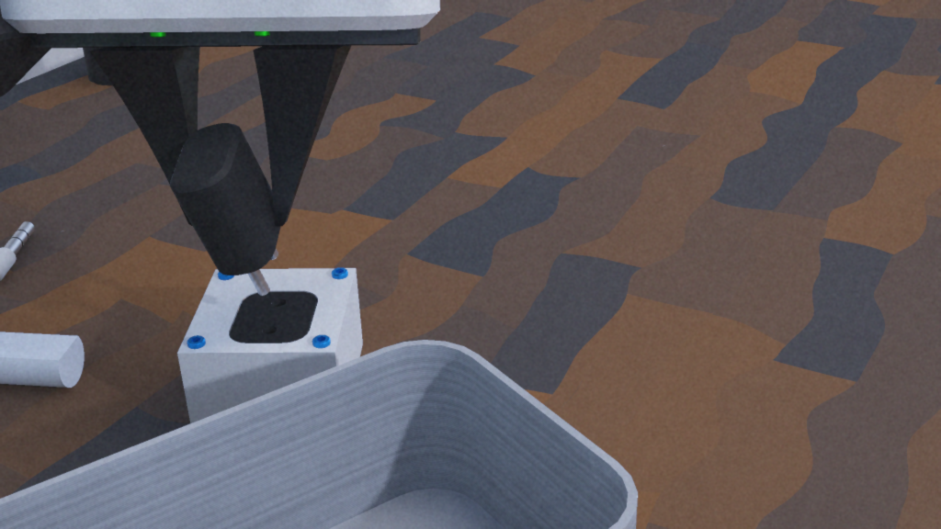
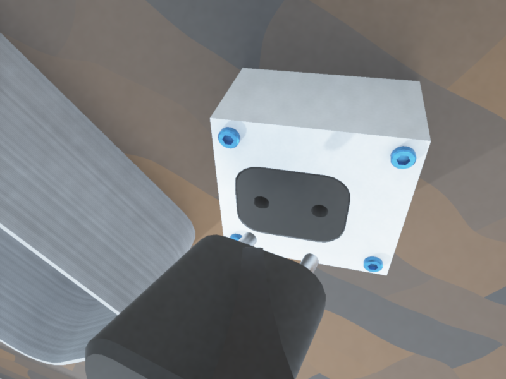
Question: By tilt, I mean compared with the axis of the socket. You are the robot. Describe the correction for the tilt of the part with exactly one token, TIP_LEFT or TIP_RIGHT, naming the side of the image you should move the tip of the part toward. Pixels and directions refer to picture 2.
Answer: TIP_LEFT

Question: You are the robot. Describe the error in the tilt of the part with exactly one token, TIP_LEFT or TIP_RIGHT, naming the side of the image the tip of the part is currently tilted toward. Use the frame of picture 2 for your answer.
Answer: TIP_RIGHT

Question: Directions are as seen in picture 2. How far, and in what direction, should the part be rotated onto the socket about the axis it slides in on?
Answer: 2 degrees counterclockwise

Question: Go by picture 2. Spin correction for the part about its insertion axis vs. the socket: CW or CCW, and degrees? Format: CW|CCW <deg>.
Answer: CCW 2

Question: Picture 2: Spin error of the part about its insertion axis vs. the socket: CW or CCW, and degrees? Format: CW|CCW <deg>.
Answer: CW 2

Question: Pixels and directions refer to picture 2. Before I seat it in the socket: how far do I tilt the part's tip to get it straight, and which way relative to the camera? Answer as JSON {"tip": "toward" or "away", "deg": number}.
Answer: {"tip": "toward", "deg": 12}

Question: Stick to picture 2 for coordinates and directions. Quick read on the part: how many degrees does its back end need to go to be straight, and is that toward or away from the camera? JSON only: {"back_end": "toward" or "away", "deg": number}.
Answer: {"back_end": "away", "deg": 12}
